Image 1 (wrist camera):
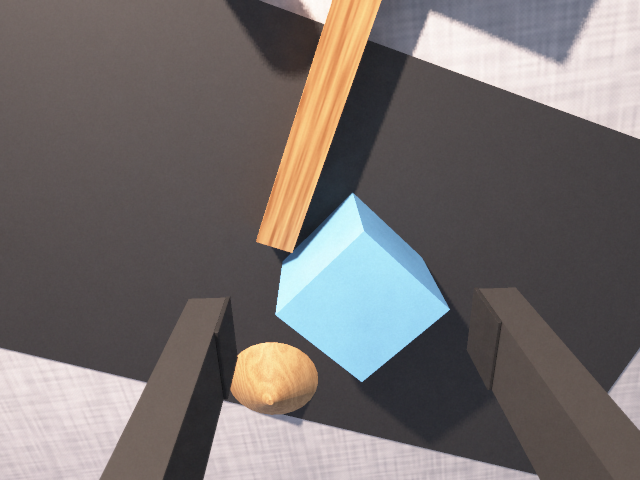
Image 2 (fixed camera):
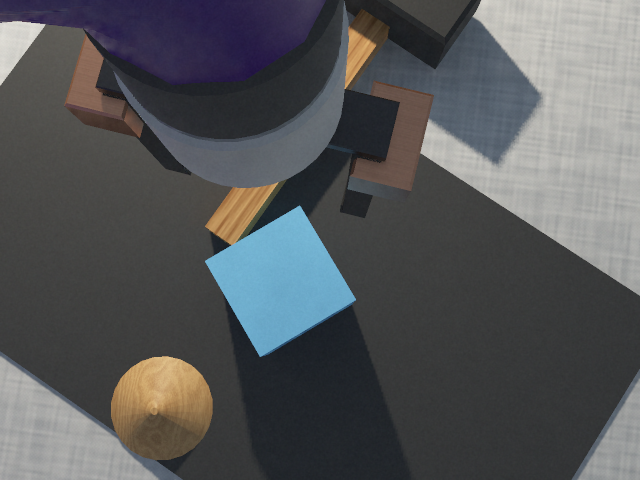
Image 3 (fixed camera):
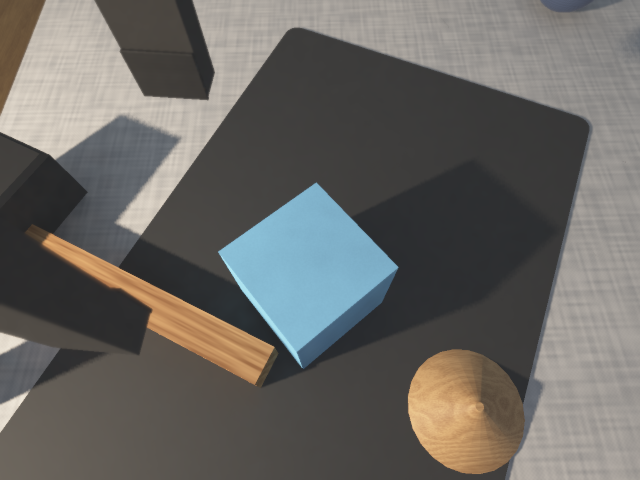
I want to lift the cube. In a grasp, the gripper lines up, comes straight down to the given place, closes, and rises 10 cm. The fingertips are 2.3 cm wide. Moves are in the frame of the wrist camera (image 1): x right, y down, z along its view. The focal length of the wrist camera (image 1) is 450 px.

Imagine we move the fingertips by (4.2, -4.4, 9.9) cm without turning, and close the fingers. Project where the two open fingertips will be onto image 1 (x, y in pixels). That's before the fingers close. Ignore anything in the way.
(348, 209) and (486, 205)

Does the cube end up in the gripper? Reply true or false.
false

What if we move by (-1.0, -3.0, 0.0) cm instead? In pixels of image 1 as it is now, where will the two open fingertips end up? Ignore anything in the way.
(201, 231) and (436, 223)

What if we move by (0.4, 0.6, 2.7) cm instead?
(258, 328) and (456, 321)

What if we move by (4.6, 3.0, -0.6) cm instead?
(383, 431) and (629, 422)

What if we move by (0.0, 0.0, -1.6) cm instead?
(223, 338) and (488, 329)
